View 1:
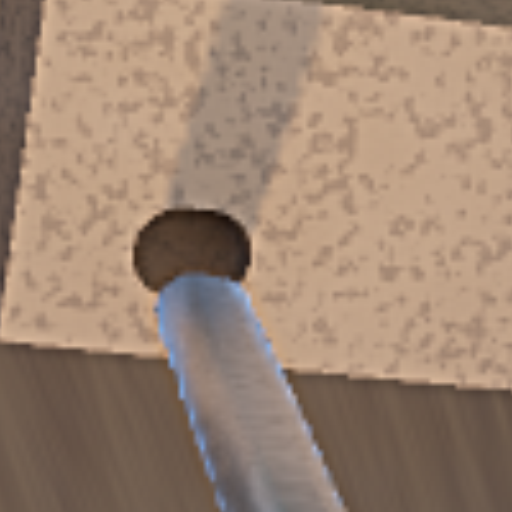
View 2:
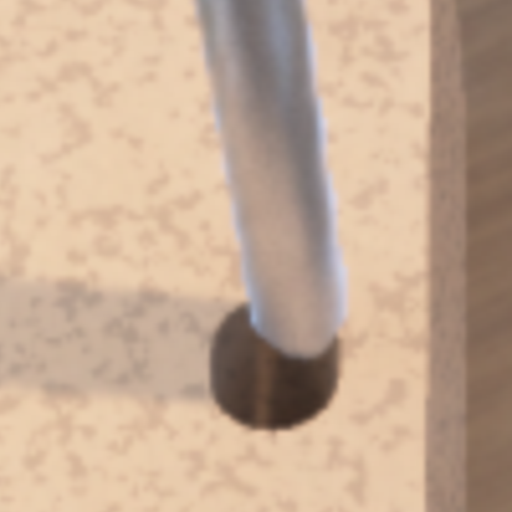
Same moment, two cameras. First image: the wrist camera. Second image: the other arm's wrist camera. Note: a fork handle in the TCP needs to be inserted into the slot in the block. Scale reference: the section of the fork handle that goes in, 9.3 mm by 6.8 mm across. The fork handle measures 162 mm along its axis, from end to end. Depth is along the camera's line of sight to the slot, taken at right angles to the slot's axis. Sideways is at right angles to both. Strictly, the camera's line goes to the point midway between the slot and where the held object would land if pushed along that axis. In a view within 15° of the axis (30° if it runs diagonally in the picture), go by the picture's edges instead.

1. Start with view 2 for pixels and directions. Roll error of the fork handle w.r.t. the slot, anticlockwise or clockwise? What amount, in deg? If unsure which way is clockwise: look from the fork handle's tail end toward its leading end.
Anticlockwise, 2 degrees
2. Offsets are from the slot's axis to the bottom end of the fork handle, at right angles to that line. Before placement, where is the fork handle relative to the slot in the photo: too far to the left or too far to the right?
It's too far to the right.
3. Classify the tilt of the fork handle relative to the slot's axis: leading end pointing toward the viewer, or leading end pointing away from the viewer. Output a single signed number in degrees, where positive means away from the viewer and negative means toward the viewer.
0
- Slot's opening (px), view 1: [192, 254]
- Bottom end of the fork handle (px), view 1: [196, 294]
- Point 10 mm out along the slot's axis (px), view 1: [208, 292]
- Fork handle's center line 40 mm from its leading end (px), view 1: [274, 490]
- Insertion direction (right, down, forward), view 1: [0.02, -0.35, 0.93]
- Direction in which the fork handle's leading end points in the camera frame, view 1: [0.01, -0.37, 0.93]
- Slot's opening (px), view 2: [275, 362]
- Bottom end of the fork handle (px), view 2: [303, 327]
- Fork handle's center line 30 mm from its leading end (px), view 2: [259, 52]
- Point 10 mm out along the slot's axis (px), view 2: [258, 281]
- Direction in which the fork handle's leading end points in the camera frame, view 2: [-0.02, 0.43, 0.90]
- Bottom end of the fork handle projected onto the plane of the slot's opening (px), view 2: [309, 359]
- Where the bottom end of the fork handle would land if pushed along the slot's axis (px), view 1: [189, 278]
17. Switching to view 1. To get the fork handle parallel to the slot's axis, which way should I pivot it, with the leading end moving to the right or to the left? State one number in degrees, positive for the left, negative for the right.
0
